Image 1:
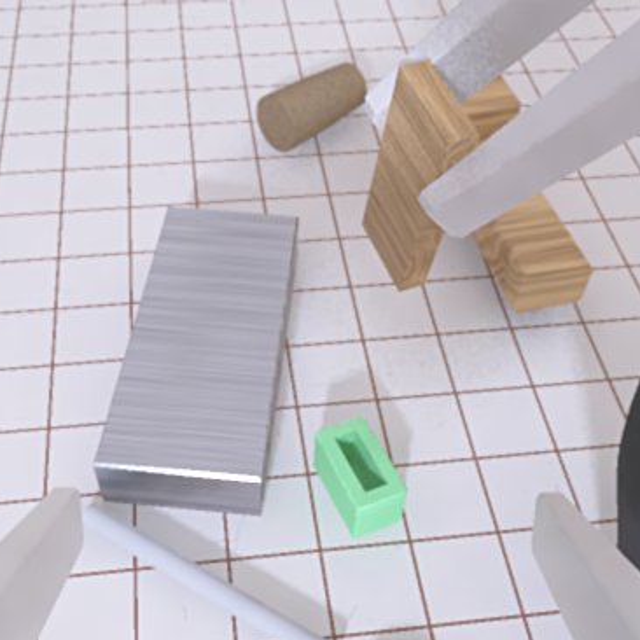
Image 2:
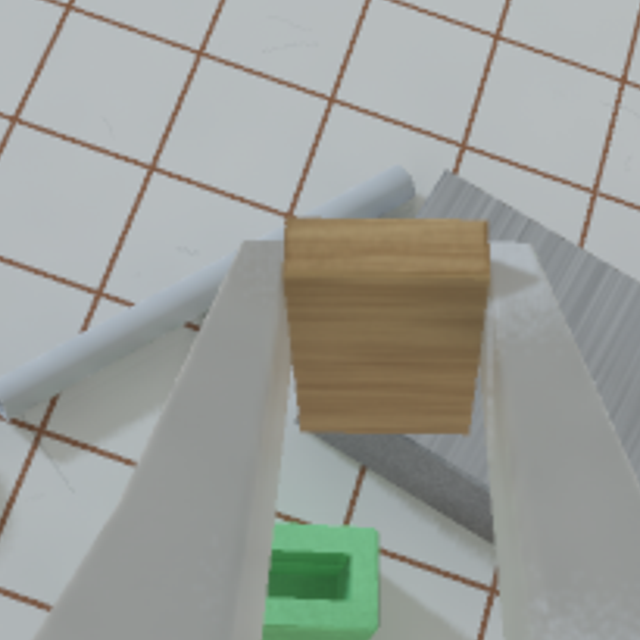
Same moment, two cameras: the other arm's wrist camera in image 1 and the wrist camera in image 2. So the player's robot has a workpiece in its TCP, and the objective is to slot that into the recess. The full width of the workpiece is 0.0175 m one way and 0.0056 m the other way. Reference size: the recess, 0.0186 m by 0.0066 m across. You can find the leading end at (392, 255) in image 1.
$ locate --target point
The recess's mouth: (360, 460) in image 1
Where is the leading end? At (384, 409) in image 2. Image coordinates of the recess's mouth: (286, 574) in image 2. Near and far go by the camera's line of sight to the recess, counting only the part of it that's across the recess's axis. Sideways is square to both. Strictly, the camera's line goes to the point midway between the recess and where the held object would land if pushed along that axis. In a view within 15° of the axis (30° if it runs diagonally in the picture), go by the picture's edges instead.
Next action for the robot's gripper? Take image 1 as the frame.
Tilt the workpiece's back end 5 degrees to the left and 9 degrees further from the camera, pivoting on its leading end. Move the workpiece 1.3 mm nearer to the camera. Then slide it straight in.
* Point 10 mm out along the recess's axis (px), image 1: (363, 438)
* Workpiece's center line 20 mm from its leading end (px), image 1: (413, 184)
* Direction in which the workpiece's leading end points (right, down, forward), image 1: [-0.09, 0.46, 0.88]
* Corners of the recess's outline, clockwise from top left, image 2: (220, 547), (351, 553), (351, 601), (218, 595)
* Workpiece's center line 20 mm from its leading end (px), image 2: (385, 334)
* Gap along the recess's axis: 70.0 mm
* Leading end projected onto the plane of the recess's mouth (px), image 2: (292, 581)
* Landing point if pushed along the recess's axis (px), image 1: (362, 456)

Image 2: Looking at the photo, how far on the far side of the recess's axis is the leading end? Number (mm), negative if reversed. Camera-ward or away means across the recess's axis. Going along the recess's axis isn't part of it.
-0.5

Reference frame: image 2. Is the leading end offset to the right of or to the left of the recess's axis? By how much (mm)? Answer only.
Right, 1.2 mm

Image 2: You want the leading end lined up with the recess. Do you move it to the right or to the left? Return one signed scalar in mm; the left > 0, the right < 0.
1.2

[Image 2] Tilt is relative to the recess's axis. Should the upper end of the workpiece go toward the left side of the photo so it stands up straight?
No
